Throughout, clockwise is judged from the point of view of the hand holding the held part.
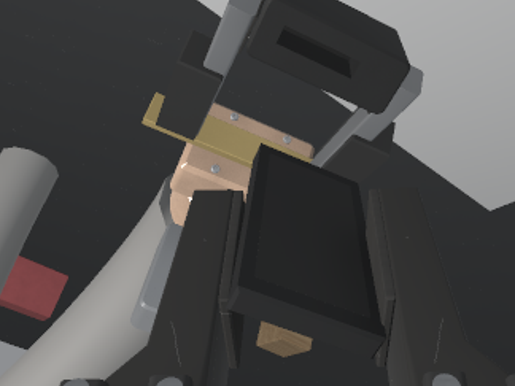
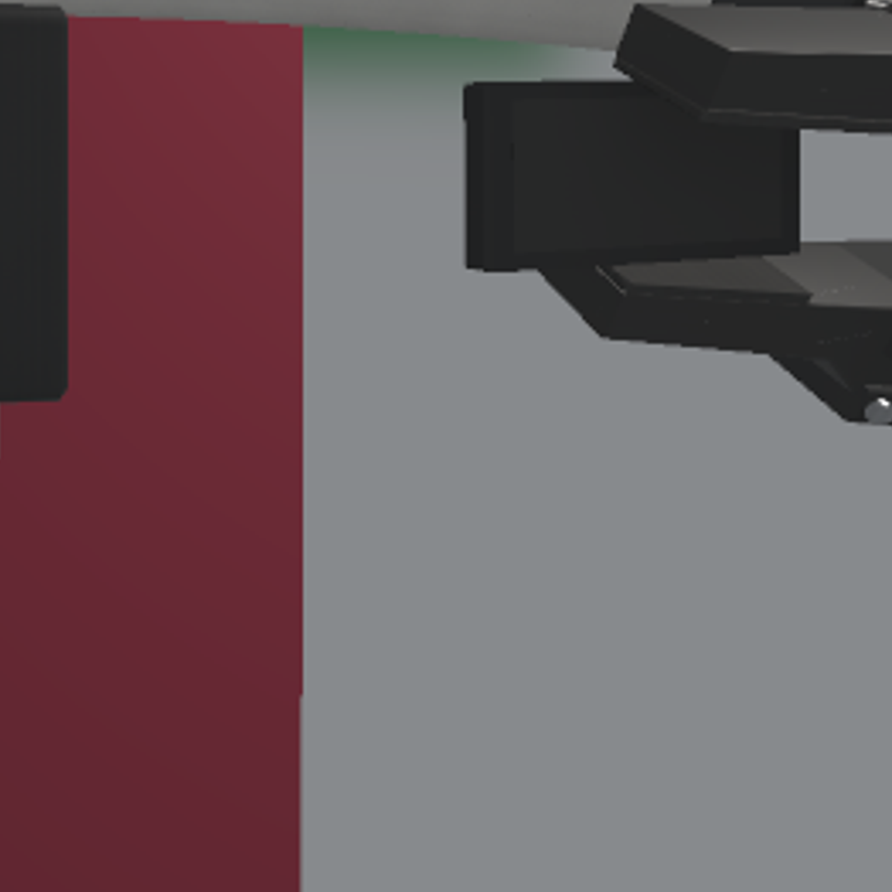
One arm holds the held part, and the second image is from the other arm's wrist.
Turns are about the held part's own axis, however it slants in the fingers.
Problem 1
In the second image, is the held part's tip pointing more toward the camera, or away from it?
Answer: Toward

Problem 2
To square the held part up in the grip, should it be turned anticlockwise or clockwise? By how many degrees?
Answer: Anticlockwise, 25.3 deg

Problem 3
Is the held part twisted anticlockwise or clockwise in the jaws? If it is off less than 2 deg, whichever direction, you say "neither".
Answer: Clockwise
